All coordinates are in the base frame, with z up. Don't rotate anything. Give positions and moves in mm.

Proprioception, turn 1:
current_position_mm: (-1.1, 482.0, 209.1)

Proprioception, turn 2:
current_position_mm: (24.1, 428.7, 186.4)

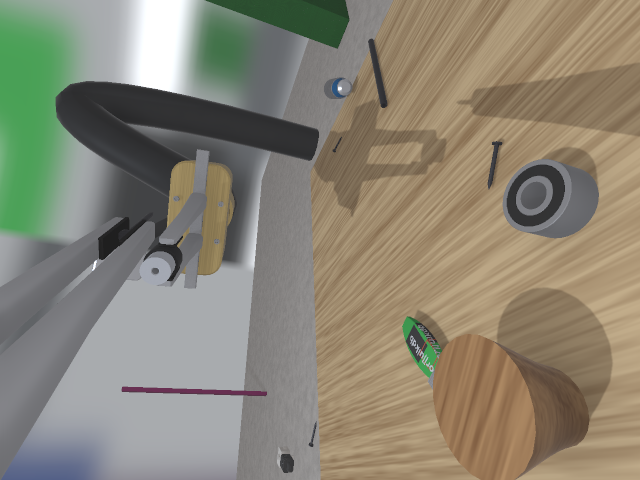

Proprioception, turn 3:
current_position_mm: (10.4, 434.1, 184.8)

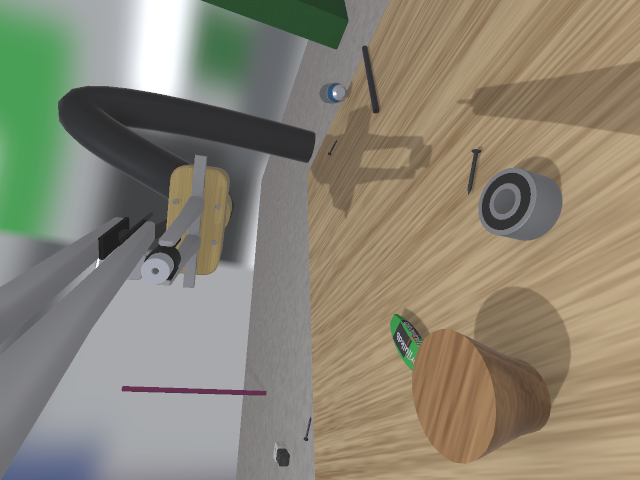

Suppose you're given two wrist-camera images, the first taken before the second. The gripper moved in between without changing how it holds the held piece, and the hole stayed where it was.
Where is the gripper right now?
(10.4, 434.1, 184.8)

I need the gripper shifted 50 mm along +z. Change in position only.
(0.0, 0.0, 50.0)
